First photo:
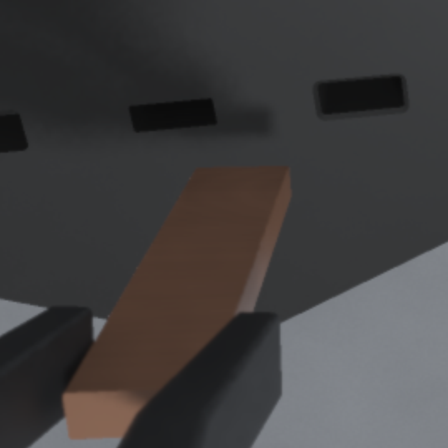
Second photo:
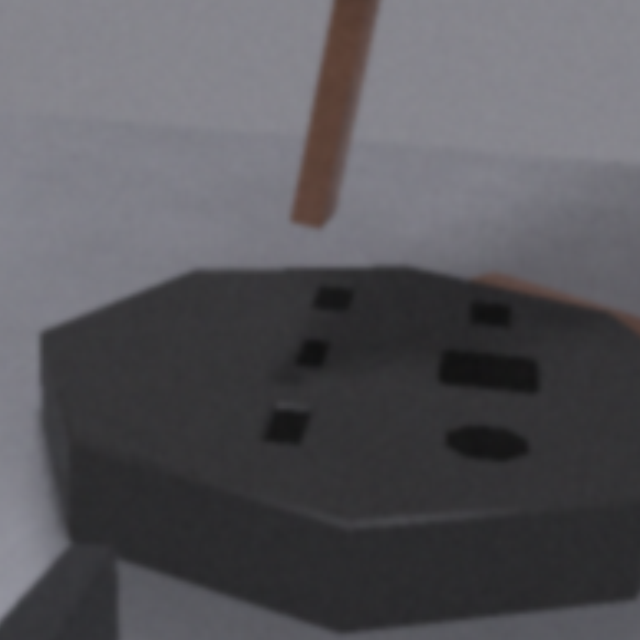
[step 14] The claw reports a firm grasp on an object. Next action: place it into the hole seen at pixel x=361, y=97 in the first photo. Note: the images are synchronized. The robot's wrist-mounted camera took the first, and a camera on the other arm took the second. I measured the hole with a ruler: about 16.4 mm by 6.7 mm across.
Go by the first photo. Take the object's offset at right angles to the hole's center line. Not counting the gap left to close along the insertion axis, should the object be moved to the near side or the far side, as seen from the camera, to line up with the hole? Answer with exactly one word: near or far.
near
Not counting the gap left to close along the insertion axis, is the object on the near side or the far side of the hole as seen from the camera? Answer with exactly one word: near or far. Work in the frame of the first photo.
far
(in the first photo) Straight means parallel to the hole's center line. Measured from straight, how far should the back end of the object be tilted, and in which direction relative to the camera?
7.1°, away from the camera
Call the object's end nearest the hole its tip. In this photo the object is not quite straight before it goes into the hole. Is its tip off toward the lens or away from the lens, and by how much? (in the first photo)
Away from the lens, 7.1°
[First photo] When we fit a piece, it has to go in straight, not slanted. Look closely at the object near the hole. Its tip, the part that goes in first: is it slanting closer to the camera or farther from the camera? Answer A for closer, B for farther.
B
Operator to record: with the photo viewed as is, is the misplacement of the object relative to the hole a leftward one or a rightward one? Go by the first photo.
Leftward
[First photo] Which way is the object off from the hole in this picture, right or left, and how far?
Left, 19.0 mm
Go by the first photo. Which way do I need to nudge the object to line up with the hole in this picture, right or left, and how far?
Right, 19.0 mm
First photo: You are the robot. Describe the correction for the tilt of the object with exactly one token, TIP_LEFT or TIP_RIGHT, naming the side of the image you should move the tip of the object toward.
TIP_LEFT
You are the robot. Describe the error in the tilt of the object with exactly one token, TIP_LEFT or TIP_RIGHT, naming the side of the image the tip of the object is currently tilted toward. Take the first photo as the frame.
TIP_RIGHT
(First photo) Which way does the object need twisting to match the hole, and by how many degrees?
Counterclockwise, 4.5°
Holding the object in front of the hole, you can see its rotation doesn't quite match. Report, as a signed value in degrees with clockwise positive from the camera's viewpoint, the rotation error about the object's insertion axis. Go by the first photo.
+4.5 degrees
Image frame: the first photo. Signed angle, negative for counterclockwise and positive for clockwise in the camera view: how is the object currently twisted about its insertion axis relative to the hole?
4.5°
